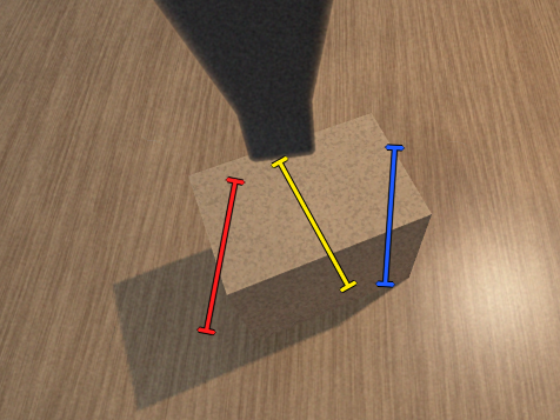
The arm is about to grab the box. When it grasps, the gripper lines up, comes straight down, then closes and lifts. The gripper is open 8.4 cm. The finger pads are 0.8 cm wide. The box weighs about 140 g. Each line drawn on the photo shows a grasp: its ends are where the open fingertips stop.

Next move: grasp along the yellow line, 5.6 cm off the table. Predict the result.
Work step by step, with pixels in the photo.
Open fingertips: [279, 162] and [348, 286]
Way in: clear.
The fingers overlap it by 2.8 cm from their tips.
Width at the pads: 6.6 cm
Once gripped, the pads press on it about 5° from head-on.
Weight: about 140 g
Center of mass: [311, 232], 0.2 cm horizontally from the middle of where it's gripped
The pads can hold that.
Answer: It's held firmly, and lifts cleanly.
